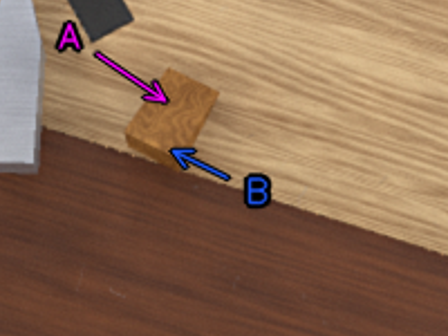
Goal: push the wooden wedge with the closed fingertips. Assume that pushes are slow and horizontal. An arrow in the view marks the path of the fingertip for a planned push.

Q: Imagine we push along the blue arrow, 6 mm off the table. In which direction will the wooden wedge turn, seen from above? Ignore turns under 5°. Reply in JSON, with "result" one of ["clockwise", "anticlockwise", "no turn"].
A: {"result": "clockwise"}
